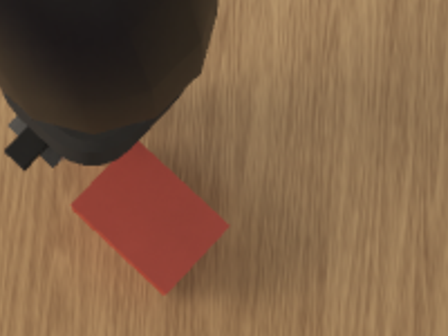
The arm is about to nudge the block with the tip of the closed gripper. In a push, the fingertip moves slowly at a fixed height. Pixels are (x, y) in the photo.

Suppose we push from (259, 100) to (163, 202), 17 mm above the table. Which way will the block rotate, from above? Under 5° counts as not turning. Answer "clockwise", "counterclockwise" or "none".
none
